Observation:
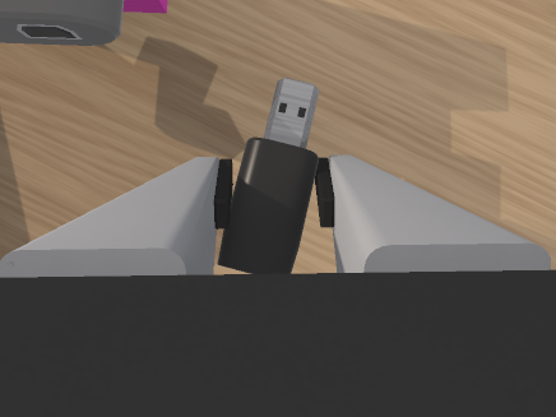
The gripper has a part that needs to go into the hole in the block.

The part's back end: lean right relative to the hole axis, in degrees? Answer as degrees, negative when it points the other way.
-12
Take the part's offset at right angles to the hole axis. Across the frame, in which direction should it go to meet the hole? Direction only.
left
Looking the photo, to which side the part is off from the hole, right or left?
Right
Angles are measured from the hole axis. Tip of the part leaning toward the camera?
No
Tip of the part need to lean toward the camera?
Yes
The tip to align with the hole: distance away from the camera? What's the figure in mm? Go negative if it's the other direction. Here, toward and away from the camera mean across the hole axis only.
-6.6
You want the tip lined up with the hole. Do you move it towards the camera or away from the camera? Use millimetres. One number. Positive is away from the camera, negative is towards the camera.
-6.6
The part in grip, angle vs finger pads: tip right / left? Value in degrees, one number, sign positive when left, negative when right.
-15
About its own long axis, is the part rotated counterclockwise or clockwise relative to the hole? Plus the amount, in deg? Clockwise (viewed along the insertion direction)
clockwise, 1°
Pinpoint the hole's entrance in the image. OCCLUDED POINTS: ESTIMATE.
(46, 31)
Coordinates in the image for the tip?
(298, 85)
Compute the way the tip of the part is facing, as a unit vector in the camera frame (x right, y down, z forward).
[0.24, -0.91, 0.34]
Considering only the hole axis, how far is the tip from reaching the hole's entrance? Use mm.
5.1 mm
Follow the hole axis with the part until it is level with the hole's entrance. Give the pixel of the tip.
(299, 59)
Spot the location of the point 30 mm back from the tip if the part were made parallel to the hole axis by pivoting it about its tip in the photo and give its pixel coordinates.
(293, 254)
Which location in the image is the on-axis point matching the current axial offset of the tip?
(43, 61)
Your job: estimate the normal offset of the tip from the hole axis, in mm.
45.8 mm
